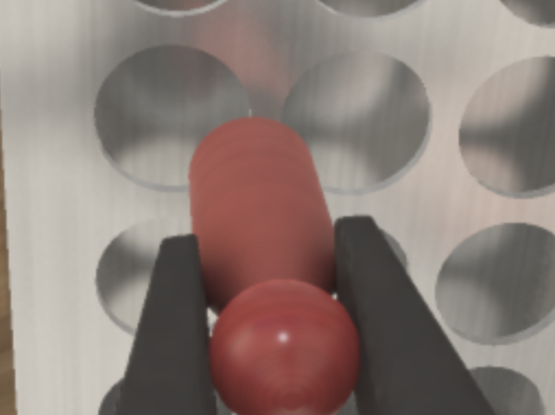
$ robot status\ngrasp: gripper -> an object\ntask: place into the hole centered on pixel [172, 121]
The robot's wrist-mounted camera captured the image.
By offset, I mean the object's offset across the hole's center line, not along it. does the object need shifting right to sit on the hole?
no
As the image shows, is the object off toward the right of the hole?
Yes
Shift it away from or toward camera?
Toward
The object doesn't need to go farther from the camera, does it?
No, it doesn't.
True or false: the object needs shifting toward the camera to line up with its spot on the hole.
True
